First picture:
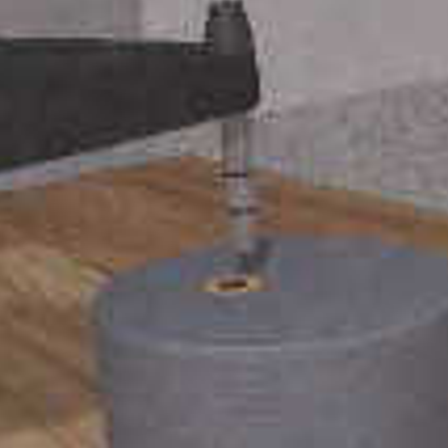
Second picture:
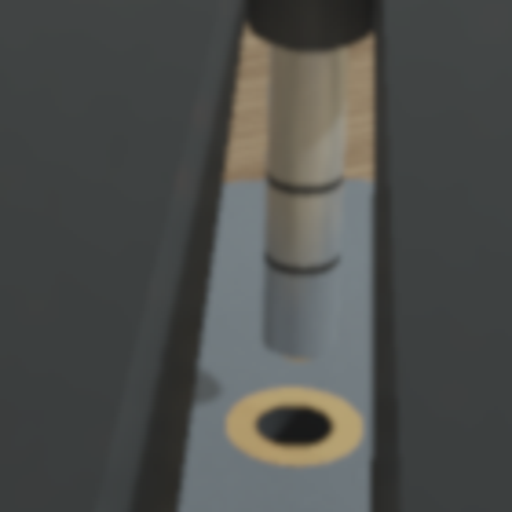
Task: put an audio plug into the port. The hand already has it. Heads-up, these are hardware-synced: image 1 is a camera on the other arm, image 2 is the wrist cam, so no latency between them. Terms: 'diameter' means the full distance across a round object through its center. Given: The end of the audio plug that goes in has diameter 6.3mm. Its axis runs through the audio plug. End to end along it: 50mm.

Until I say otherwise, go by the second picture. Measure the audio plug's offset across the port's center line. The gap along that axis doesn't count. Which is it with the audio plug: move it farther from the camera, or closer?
Move it closer to the camera, 3 mm.
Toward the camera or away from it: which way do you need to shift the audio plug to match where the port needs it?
Toward
